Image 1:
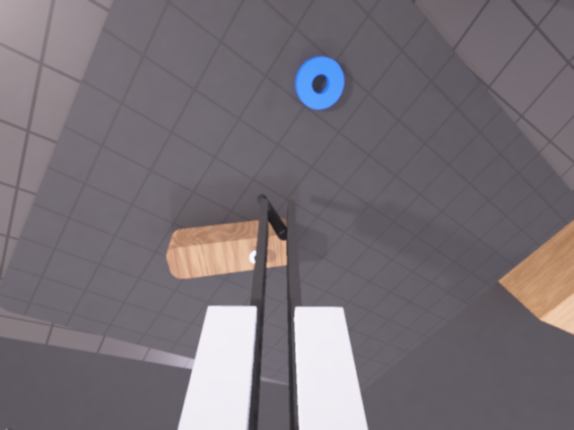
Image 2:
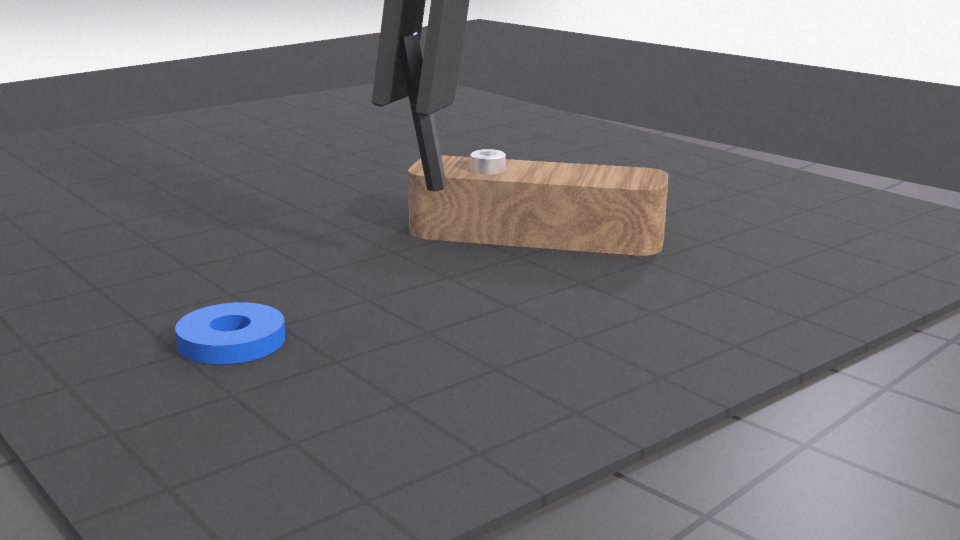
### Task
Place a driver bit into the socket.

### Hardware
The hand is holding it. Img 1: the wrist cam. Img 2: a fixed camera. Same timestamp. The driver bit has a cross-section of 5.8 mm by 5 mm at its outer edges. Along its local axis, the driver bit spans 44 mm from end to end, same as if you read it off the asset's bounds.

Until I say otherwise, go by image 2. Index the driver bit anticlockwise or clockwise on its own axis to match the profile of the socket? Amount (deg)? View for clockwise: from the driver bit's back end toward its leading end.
Anticlockwise, 4°
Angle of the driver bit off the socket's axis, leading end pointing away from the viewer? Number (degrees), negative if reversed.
1
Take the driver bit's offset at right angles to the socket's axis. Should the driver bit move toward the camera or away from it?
away
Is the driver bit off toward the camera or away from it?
toward
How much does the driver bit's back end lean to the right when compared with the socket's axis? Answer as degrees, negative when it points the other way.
-10
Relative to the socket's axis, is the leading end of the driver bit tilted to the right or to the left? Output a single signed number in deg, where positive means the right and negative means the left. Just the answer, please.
10
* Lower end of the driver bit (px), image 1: x=261, y=198
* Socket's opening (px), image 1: x=258, y=257
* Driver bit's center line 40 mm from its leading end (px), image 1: x=282, y=232
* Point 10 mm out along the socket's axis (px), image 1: x=259, y=268
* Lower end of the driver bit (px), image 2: x=437, y=188
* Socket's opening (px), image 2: x=488, y=153
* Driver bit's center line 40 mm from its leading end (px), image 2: x=409, y=47
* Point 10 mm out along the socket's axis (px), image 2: x=488, y=122
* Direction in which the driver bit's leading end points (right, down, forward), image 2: [0.17, 0.91, 0.37]
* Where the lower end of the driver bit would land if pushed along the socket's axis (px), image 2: x=437, y=190
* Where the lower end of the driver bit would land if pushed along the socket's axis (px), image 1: x=260, y=197
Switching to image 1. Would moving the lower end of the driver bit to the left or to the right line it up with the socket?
Left
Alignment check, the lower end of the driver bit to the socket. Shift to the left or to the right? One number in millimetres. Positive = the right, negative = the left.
-6.8
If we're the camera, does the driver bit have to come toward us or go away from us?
away from us
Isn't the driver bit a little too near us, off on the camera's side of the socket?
Yes
